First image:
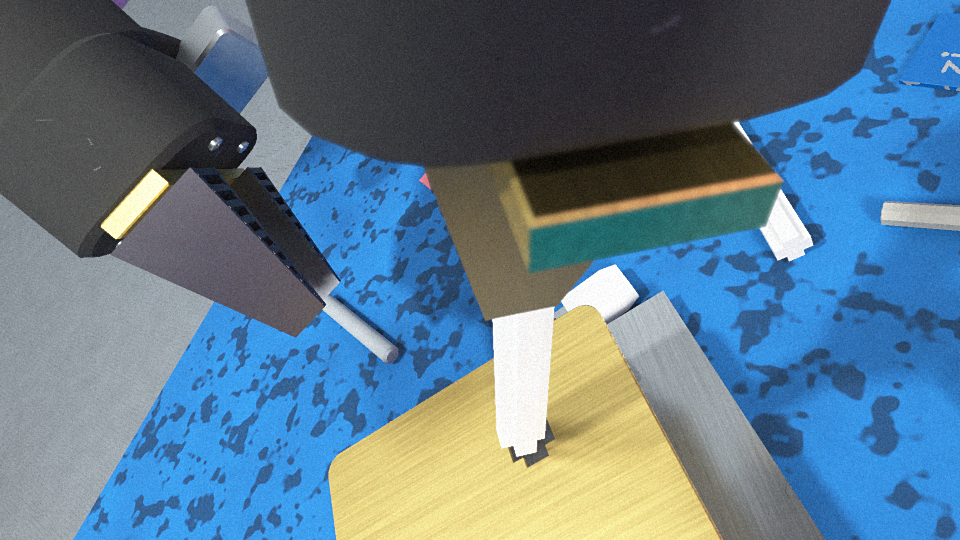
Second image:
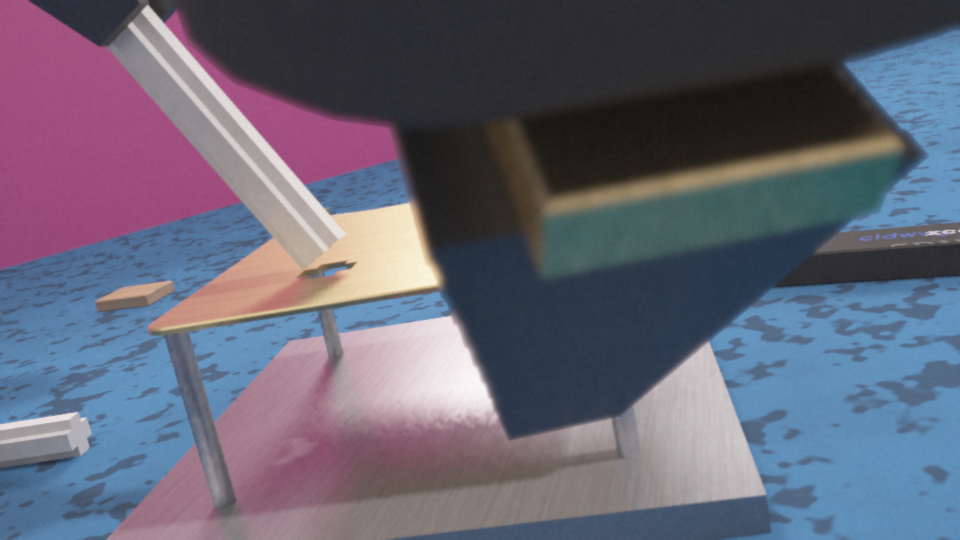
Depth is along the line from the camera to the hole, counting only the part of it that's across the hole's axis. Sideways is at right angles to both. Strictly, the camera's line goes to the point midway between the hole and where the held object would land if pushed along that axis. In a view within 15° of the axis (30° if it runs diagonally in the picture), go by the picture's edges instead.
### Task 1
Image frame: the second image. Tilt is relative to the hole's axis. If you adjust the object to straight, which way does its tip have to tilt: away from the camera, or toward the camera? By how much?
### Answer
Away from the camera, 12 degrees
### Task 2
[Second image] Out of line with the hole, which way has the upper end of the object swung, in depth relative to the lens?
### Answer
Away from the lens
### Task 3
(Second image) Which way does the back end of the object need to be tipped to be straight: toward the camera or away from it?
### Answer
The back end needs to be tipped toward the camera.
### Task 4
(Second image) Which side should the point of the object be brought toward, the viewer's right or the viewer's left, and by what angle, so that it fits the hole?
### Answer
The viewer's left, 27°
